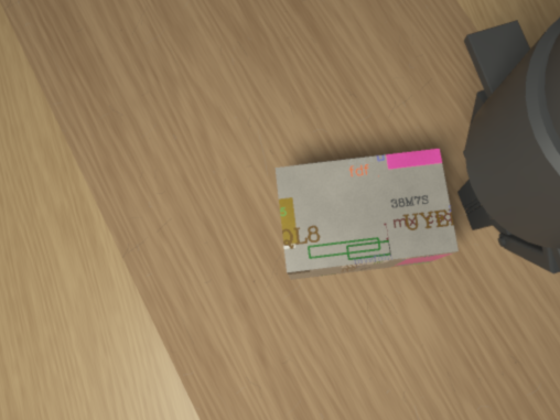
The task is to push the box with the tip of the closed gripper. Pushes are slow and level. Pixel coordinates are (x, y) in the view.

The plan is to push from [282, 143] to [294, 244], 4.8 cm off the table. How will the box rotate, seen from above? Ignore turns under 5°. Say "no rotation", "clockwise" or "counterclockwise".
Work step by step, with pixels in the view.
In the view, it goes mostly down.
The center of mass is at [359, 219].
The push's line passes left of the center of mass.
Pushing down, left of the center of mass, turns it counterclockwise.
Answer: counterclockwise
